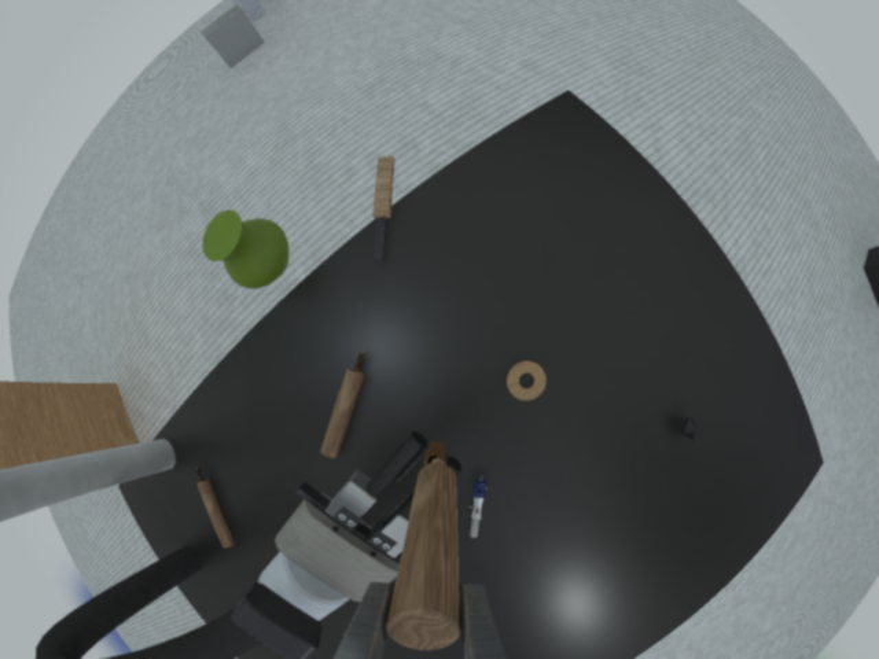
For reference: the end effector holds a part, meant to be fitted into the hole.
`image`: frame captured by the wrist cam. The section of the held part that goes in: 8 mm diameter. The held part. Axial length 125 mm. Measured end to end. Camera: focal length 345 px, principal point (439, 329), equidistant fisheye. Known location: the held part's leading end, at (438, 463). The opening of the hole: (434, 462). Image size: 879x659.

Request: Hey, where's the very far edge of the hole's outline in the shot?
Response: (434, 469)

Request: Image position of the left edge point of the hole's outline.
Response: (427, 462)

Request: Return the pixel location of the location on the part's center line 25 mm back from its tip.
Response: (436, 482)

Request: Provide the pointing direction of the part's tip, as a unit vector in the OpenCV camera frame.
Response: [0.03, -0.02, 1.00]

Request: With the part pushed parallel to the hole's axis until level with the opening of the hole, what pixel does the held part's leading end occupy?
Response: (438, 462)

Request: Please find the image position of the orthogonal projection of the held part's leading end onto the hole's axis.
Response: (434, 463)

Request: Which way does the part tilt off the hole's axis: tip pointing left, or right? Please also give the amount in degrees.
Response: 1 degree right

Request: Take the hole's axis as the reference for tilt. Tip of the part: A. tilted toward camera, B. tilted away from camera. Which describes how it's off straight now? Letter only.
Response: A
